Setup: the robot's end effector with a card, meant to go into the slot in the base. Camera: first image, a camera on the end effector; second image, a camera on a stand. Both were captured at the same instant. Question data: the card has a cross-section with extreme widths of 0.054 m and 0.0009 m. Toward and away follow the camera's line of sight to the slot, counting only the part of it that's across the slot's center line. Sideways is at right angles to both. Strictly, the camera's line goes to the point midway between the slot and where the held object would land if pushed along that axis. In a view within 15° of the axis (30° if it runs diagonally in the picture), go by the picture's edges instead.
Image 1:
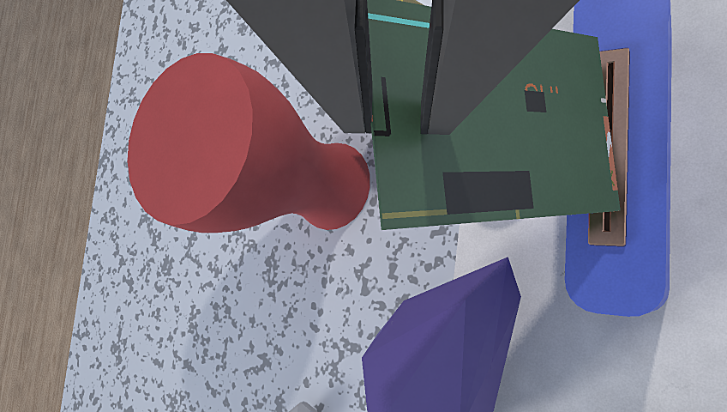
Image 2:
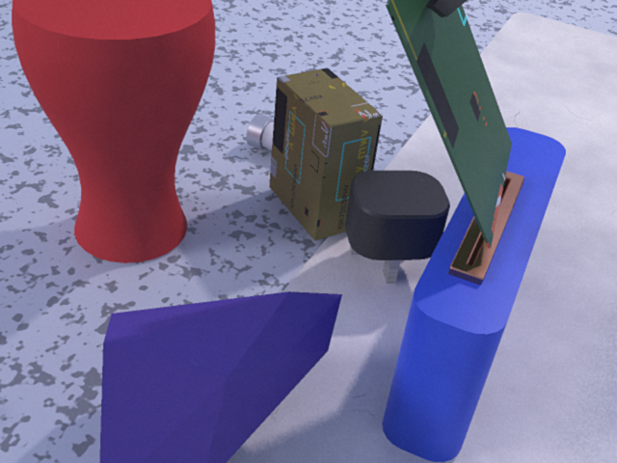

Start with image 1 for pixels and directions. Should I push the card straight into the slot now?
No. Swing the card's top 31° right, pivoting on its leading end. Twist it 5° clockwise, as seen from its top. Move the card 2 mm left and 4 mm to the near side. Then slide it straight in.
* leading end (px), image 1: x=608, y=123
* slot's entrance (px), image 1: x=608, y=144
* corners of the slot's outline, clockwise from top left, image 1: x=607, y=64, x=613, y=64, x=609, y=228, x=603, y=228
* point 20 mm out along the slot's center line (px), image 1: x=600, y=127
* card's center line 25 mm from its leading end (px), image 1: x=553, y=120
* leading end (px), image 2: x=501, y=192
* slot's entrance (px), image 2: x=490, y=217
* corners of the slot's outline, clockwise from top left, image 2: x=506, y=178, x=510, y=179, x=473, y=263, x=468, y=262
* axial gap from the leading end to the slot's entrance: 7 mm
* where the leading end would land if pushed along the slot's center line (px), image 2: x=495, y=210
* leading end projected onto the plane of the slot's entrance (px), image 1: x=610, y=129
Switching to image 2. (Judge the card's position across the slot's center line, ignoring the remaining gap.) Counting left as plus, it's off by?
-1 mm
